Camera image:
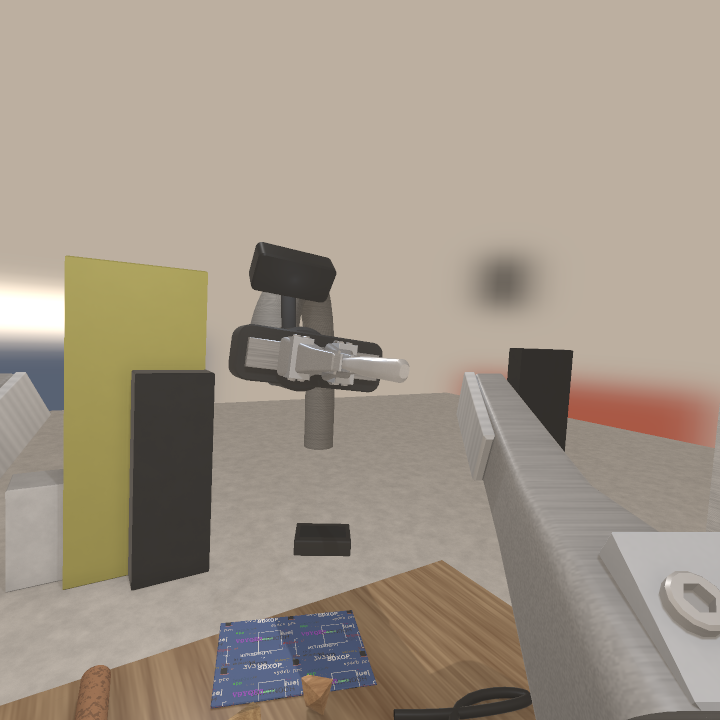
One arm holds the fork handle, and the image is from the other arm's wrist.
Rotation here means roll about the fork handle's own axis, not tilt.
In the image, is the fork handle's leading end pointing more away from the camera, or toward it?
toward
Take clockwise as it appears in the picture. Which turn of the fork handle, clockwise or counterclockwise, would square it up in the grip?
counterclockwise
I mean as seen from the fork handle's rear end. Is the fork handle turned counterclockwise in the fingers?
yes
